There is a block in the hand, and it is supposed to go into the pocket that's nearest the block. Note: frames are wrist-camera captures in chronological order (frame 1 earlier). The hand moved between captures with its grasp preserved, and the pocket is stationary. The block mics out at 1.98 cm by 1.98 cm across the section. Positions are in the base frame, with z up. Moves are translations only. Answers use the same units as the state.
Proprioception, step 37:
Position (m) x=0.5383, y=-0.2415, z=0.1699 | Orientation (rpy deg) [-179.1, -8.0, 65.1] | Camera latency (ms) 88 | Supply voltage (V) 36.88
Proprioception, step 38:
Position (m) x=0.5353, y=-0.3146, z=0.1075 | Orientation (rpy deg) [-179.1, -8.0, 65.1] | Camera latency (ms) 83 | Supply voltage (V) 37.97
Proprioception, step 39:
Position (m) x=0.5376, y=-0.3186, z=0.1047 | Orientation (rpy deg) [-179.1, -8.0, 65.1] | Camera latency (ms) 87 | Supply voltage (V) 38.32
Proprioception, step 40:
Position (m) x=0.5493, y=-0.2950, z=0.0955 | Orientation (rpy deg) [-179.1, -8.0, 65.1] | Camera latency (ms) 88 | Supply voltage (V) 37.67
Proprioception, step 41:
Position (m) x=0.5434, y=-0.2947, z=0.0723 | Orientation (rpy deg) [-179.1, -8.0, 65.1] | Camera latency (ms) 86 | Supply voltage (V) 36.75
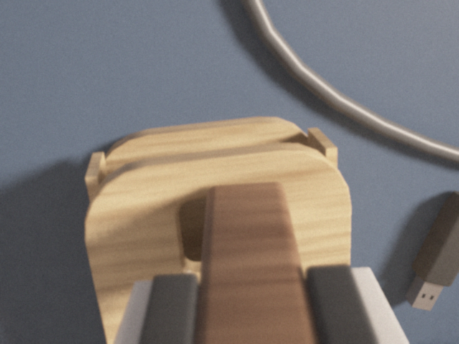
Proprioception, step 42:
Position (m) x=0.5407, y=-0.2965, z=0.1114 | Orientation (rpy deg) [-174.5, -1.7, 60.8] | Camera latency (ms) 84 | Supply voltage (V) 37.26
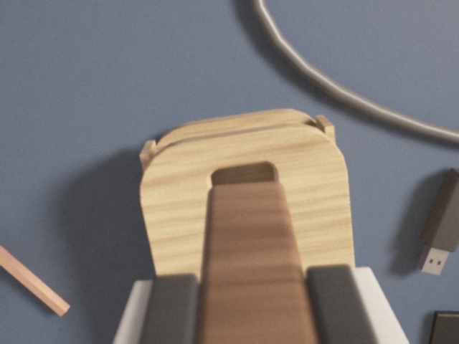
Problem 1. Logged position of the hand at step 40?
x=0.5493, y=-0.2950, z=0.0955

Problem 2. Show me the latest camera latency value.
84 ms

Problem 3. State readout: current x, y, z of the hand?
x=0.5407, y=-0.2965, z=0.1114

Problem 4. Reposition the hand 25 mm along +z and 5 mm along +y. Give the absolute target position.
x=0.5407, y=-0.2915, z=0.1364
